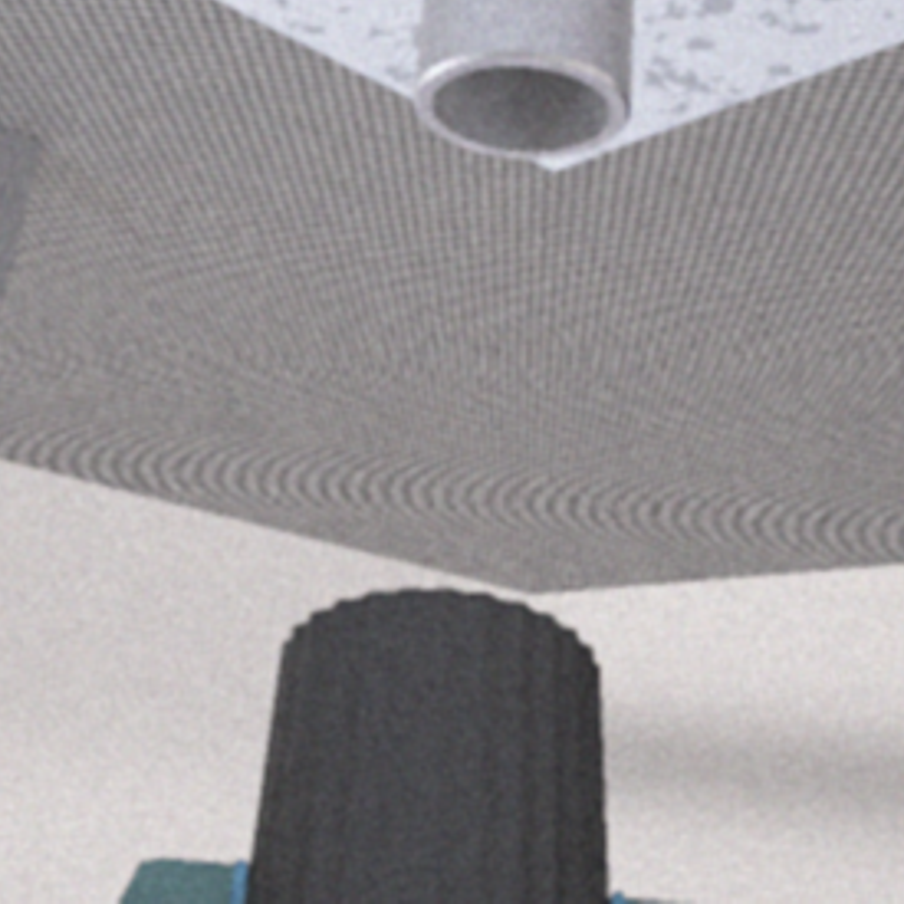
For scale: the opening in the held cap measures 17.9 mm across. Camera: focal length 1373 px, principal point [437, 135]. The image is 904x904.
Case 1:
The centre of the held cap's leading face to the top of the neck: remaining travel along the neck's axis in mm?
37 mm
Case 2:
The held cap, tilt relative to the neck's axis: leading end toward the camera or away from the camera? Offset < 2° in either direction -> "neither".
away
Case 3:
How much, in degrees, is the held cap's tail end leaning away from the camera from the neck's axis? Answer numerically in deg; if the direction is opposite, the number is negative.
-22
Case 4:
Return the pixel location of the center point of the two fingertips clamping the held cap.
[426, 900]
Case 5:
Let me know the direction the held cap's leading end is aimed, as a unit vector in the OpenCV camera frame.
[0.05, -0.66, 0.75]
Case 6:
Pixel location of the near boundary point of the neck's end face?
[526, 55]
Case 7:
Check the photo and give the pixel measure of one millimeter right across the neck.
13.5
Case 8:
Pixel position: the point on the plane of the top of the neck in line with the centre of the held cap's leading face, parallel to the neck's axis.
[478, 207]
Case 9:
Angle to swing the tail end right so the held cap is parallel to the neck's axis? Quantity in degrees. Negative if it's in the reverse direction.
-2
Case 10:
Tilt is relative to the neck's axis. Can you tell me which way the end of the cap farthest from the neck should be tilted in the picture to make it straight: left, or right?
Left
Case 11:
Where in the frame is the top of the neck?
[520, 111]
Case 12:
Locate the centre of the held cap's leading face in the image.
[439, 673]
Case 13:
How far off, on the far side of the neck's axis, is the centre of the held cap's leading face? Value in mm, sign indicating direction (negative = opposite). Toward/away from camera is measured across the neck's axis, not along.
18
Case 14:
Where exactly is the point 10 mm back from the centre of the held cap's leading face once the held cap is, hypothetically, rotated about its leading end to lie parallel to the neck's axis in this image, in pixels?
[426, 825]
